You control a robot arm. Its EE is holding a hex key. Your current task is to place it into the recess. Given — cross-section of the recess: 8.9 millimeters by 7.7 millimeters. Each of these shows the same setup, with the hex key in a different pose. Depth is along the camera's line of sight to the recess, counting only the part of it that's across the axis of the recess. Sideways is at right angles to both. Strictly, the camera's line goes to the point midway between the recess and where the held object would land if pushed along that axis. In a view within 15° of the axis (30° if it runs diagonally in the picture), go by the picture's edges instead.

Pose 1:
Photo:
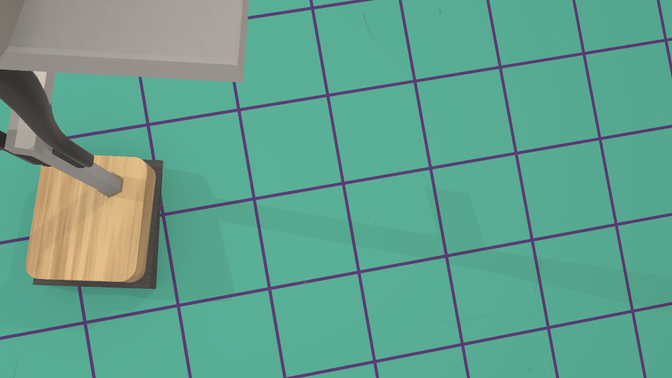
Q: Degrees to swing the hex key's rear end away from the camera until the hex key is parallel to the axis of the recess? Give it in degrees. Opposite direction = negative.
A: 0

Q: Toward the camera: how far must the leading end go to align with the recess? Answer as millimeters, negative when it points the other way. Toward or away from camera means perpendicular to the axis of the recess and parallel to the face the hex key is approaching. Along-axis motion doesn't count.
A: -0.2
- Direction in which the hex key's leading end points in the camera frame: [-0.06, 0.21, 0.98]

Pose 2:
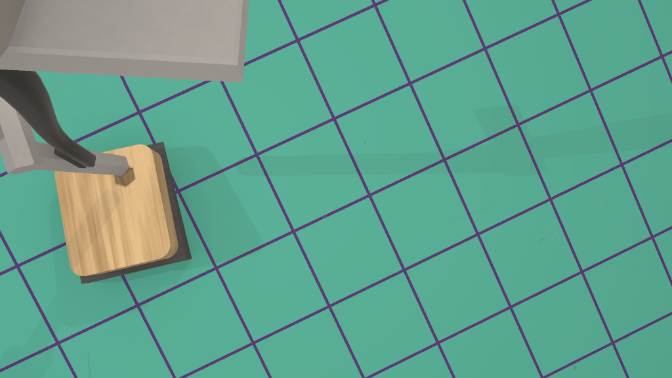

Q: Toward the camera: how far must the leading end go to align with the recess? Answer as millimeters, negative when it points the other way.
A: -1.5
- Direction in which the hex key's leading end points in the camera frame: [0.01, 0.00, 1.00]

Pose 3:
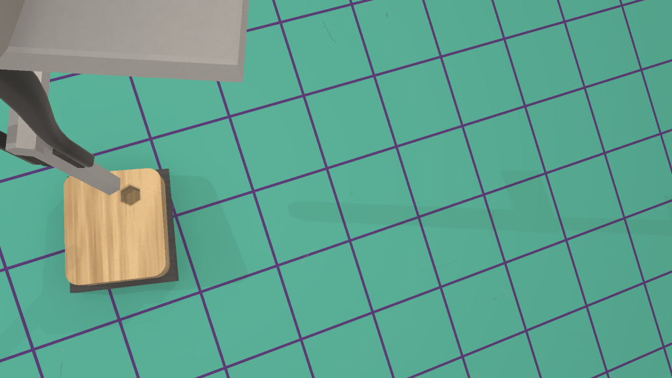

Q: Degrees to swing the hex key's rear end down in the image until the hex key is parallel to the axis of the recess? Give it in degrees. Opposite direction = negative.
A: 0

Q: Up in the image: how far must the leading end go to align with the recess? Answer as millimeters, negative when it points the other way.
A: 1.5
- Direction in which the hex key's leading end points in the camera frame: [-0.06, 0.21, 0.98]

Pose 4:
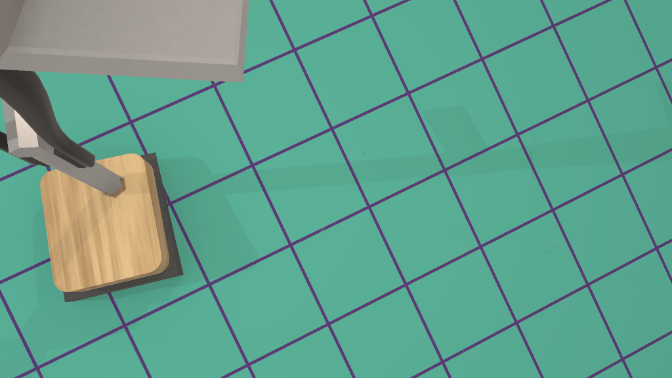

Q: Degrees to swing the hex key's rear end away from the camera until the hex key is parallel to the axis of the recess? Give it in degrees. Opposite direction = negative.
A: 0

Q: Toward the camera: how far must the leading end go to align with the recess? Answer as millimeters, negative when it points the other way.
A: -0.1
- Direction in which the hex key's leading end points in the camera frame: [-0.06, 0.20, 0.98]

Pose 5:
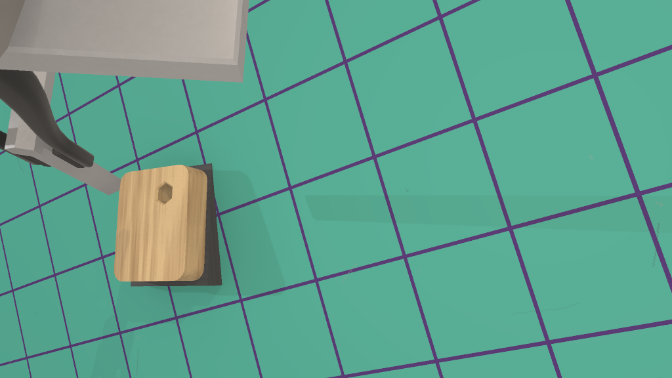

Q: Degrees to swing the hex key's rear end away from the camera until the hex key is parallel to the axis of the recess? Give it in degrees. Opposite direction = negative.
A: 29

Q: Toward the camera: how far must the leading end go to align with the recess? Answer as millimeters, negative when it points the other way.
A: 4.1
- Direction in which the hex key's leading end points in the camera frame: [-0.06, 0.21, 0.98]

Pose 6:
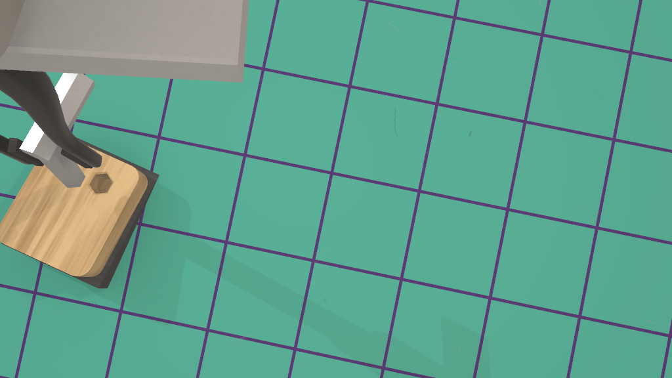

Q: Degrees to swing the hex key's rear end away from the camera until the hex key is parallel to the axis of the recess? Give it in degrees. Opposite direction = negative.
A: 17

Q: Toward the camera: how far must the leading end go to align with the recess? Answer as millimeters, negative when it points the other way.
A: 5.3
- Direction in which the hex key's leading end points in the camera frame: [-0.35, 0.14, 0.93]

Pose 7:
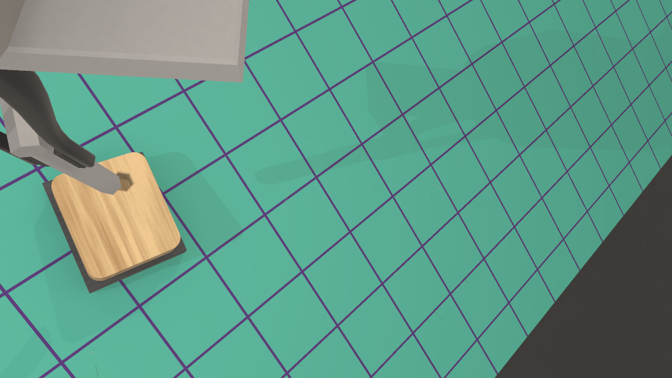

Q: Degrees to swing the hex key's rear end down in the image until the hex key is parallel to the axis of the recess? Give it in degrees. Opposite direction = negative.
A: -5

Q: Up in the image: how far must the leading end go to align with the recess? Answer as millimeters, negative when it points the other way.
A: 10.0
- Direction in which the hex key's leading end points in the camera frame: [-0.06, 0.21, 0.98]

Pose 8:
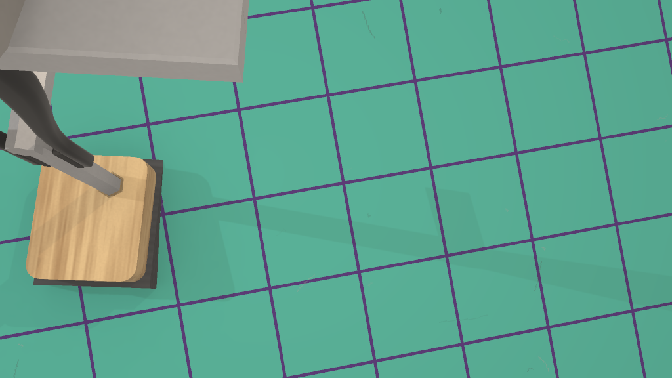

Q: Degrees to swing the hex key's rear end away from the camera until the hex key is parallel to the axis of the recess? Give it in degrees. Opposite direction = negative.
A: 0

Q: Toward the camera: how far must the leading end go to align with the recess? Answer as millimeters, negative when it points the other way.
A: 0.0
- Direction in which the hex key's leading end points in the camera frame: [-0.06, 0.21, 0.98]
